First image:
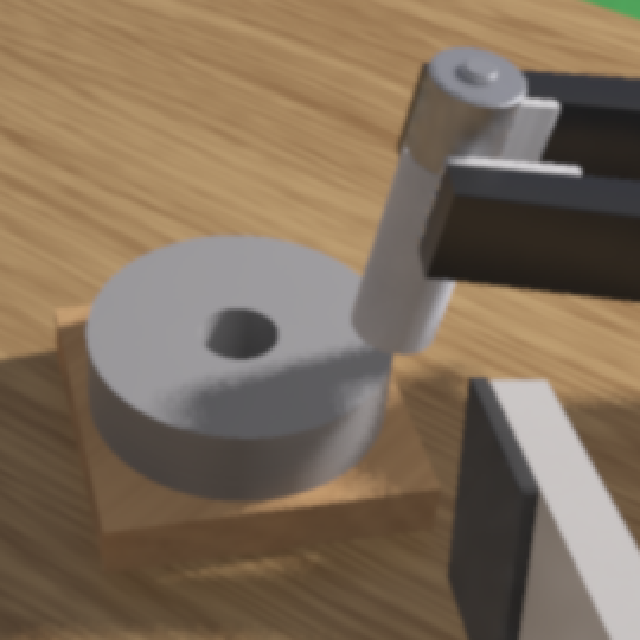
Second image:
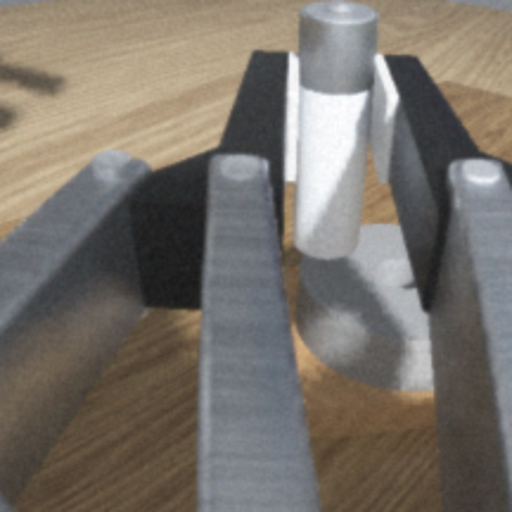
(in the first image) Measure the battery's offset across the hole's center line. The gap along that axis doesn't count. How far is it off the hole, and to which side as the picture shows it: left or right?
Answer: 26.4 mm to the right

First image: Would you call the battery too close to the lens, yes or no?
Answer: Yes

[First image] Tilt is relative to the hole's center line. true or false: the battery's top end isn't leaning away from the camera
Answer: true

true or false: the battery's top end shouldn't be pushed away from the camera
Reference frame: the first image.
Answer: false

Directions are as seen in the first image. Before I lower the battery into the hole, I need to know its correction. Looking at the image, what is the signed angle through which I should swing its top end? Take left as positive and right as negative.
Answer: 7.8°
